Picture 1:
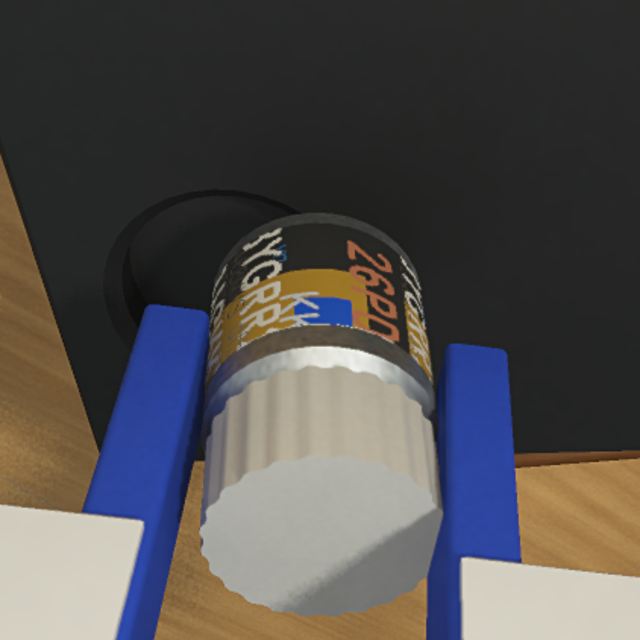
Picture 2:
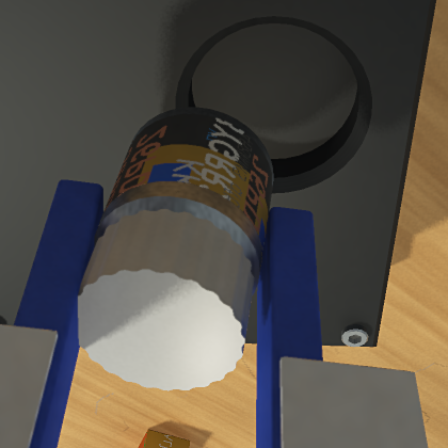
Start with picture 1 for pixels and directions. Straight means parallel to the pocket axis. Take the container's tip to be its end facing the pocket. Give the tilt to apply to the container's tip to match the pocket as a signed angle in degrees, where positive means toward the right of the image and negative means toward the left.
+3.6°

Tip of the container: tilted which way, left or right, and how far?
3.6° to the left

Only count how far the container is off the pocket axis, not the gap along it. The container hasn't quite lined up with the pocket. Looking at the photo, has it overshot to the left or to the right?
It has overshot to the right.

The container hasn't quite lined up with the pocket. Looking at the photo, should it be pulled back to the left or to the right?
It should be pulled back to the left.

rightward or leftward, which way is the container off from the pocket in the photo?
rightward

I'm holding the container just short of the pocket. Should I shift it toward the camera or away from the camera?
I should shift it away from the camera.
